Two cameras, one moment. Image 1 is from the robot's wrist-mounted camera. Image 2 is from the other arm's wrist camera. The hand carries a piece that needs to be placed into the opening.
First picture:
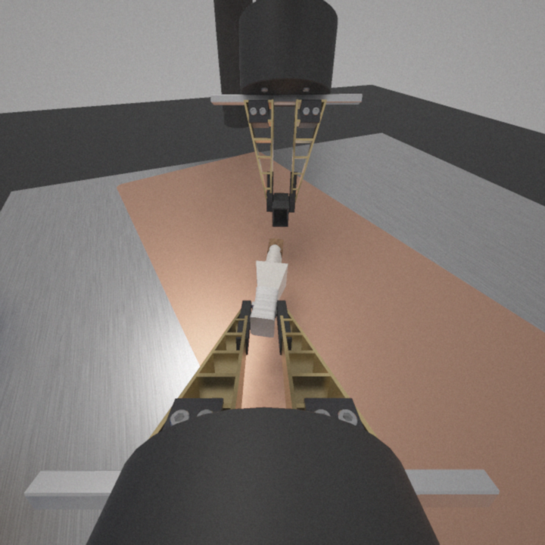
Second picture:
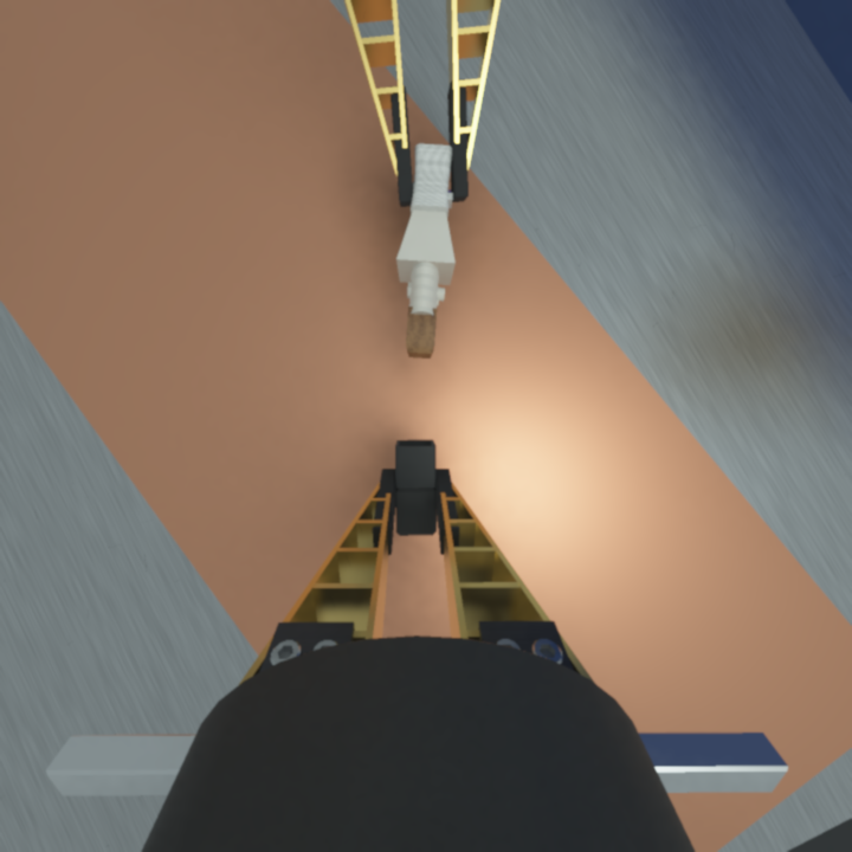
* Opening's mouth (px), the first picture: (280, 217)
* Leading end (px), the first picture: (276, 244)
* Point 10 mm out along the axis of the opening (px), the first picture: (280, 223)
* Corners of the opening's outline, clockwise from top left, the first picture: (273, 209), (287, 209), (287, 226), (273, 225)
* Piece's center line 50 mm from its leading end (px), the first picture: (269, 287)
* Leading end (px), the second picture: (419, 355)
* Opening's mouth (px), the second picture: (415, 443)
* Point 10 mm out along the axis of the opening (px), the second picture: (415, 419)
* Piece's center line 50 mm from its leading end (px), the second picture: (427, 241)
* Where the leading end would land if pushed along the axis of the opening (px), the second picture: (420, 441)
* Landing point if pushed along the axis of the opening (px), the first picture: (277, 222)
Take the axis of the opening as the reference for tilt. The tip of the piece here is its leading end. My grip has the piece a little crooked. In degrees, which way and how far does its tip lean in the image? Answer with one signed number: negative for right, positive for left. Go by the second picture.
4°
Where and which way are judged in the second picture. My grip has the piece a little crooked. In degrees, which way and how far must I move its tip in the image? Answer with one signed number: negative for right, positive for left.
-4°
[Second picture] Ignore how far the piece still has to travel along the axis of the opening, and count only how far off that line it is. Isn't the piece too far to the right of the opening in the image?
Yes
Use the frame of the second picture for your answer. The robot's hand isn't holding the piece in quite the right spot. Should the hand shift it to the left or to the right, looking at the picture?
It should shift it to the left.
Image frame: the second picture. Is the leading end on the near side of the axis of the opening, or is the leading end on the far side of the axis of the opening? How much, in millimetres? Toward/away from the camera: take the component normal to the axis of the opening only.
Far side, 5.9 mm
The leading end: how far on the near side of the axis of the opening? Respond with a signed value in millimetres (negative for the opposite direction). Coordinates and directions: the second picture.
-5.9
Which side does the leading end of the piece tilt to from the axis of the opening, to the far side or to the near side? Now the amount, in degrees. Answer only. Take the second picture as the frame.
Near side, 4 deg
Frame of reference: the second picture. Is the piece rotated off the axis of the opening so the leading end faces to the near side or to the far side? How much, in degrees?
Near side, 4 deg
